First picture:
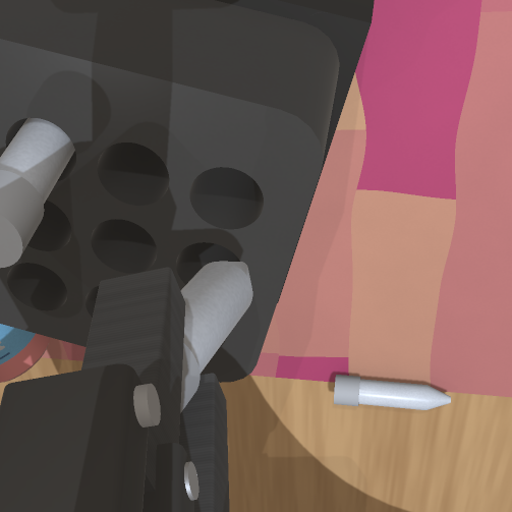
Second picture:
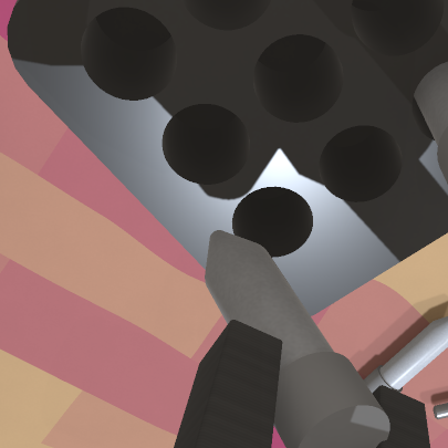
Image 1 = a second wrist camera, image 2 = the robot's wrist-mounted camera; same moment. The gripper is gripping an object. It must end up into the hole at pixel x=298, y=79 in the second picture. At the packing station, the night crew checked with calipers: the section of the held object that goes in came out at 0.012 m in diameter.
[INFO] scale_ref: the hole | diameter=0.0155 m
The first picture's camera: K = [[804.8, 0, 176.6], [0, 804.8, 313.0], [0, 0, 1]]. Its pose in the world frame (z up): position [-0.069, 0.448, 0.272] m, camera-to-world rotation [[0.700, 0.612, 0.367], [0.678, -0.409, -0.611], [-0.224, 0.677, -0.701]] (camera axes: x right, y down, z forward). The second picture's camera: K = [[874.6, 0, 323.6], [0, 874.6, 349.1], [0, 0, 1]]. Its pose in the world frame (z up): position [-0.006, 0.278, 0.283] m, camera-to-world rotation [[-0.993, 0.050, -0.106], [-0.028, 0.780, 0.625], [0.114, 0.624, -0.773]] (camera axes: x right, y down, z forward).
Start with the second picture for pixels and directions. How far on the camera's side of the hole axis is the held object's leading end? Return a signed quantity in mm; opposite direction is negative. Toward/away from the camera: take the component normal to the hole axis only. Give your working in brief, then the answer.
The second picture: leading end at (217, 237), hole at (298, 79)
The first picture: leading end at (241, 268), hole at (123, 247)
Let g be the gap along the axis, d the offset away from the second picture's camera, and s the offset to the right in the second picture
s ≈ -17.3 mm
In the second picture it looks 22.7 mm out along the axis: 0.38 g + 0.92 d + 0.13 s = 22.7
In the first picture it looks -5.8 mm out along the axis: 0.67 g - 0.7 d - 0.23 s = -5.8
Solving: g = 9.6 mm, d = 23.2 mm
Answer: -23.2
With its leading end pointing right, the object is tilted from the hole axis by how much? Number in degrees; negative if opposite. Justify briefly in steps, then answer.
Leading end at (217, 237)
50 mm back along its center line: (334, 428)
If it were straight, that would be at (225, 432)
The difference has a component of 108.1 px right
At about 7.3 px/mm, that's 108.1 / 7.3 = 14.8 mm
Its rear end leans asin(14.8 / 50) = 17° that way, so its leading end points left
Answer: -17
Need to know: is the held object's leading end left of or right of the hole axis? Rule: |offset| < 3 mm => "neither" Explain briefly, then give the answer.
Leading end at (217, 237), hole at (298, 79)
Gap along the axis ≈ 9.7 mm
Pushed straight in, it lands at (216, 210)
Its miss has a component of 96.6 px left
Scale that way ≈ 5.59 px/mm
Offset = 96.6 / 5.59 = 17.3 mm
Answer: Left
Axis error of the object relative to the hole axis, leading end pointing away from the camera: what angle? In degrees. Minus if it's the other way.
-5
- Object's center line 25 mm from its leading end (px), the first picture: (196, 322)
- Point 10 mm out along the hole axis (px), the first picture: (111, 275)
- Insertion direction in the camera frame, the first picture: [0.22, -0.68, 0.70]
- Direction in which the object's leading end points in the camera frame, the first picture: [0.39, -0.44, 0.81]
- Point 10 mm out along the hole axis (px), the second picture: (304, 103)
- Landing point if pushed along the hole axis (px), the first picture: (248, 239)
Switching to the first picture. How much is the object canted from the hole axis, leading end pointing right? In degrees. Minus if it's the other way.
14
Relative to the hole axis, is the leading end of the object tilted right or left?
Right
